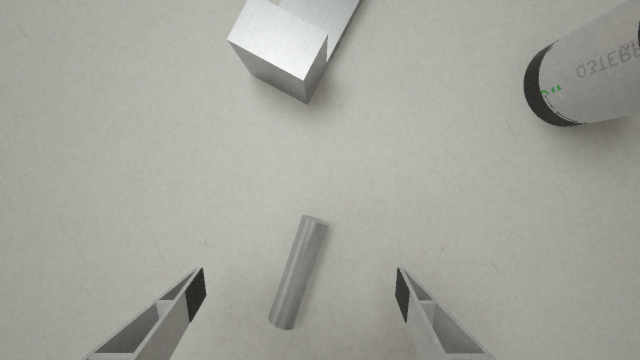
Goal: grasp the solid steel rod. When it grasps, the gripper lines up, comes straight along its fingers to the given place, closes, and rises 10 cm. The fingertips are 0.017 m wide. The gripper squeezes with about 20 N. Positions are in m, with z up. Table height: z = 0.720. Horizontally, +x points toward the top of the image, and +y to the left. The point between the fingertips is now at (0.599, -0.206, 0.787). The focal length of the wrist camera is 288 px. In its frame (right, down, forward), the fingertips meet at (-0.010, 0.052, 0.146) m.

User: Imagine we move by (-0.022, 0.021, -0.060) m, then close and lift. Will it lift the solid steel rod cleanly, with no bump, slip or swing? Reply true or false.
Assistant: true
